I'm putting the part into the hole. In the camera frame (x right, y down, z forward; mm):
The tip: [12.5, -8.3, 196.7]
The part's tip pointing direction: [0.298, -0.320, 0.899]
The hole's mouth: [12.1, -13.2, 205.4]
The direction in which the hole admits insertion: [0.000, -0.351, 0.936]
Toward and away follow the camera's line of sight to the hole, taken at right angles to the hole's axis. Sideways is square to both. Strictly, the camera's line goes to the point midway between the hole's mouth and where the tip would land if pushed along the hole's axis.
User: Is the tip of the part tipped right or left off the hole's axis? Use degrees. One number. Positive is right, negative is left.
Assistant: +16.8
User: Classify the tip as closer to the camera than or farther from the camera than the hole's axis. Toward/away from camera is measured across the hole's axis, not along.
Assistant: farther
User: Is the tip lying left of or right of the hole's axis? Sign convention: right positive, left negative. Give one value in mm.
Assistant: +0.1
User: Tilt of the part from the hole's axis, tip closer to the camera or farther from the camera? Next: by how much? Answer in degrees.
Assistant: farther, 4.5°
